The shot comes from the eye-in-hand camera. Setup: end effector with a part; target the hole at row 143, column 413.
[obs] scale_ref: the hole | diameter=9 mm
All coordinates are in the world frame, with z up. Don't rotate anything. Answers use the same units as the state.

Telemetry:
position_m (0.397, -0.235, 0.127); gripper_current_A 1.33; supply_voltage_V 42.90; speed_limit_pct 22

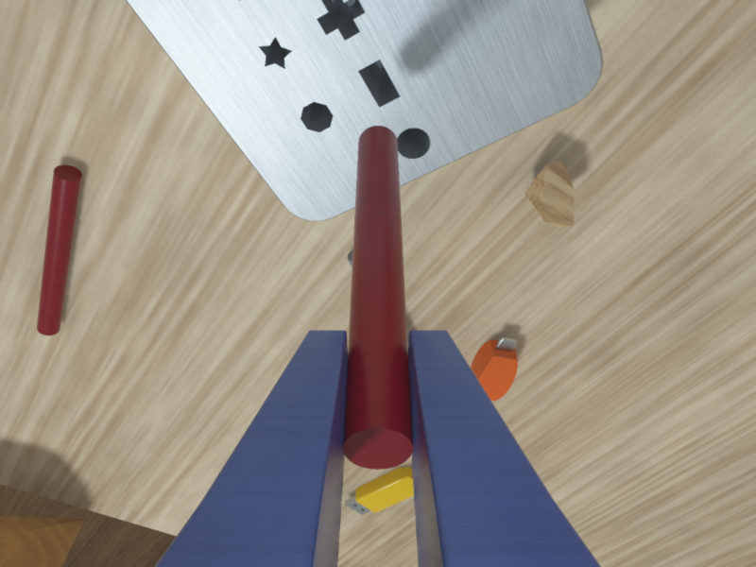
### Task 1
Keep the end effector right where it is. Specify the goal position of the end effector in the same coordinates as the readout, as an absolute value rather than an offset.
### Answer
(0.397, -0.235, 0.127)
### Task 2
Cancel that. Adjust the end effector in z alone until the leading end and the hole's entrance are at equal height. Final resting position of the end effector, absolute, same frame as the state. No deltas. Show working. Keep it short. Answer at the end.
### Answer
Now at (0.397, -0.235, 0.127)
Move by (0.000, 0.000, -0.024)
x: 0.397 + 0.000 = 0.397
y: -0.235 + 0.000 = -0.235
z: 0.127 - 0.024 = 0.103
So: (0.397, -0.235, 0.103)
